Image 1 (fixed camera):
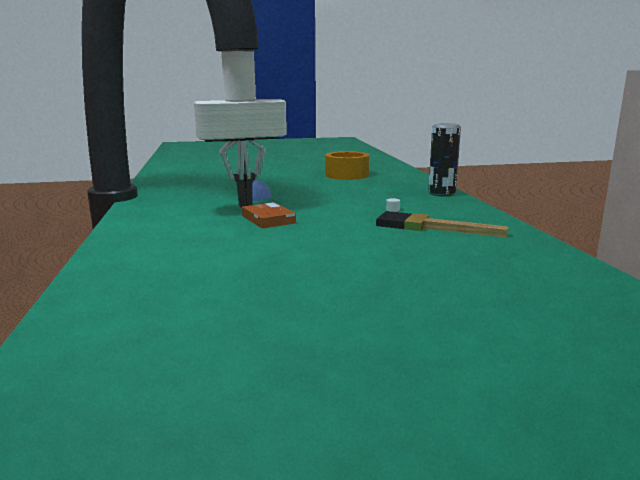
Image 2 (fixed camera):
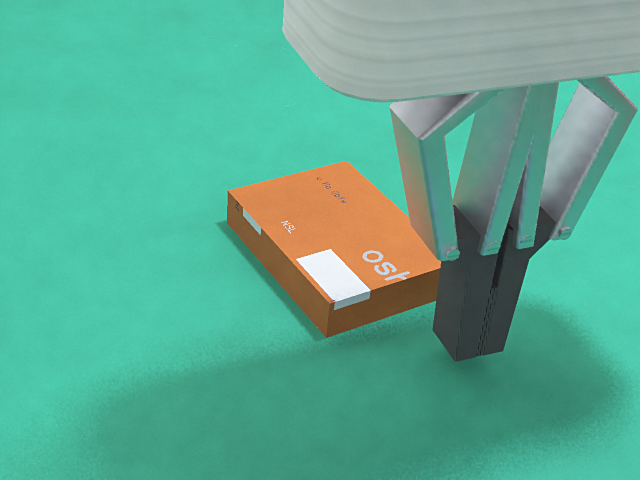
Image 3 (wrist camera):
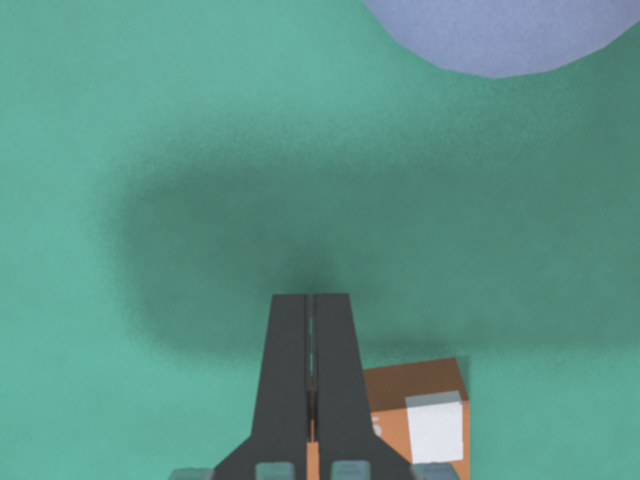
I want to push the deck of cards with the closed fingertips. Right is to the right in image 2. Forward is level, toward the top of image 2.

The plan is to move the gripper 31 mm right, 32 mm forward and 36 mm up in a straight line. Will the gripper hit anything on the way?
No.
